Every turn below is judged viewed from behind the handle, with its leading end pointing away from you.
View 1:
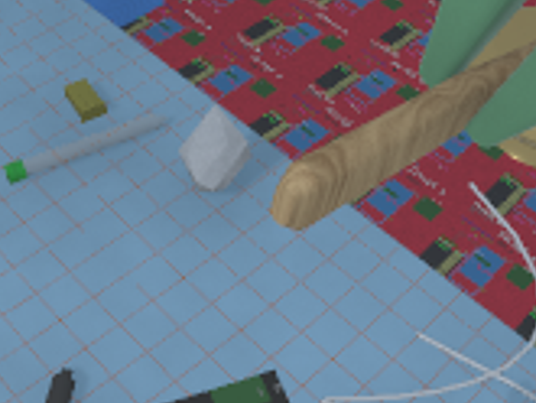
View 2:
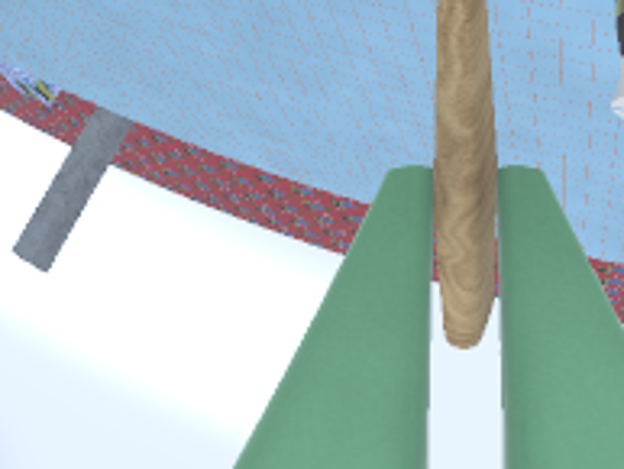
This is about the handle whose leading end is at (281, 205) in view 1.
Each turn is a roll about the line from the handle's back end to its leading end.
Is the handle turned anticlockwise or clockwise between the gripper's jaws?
Clockwise
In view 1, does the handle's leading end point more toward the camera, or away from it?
Toward
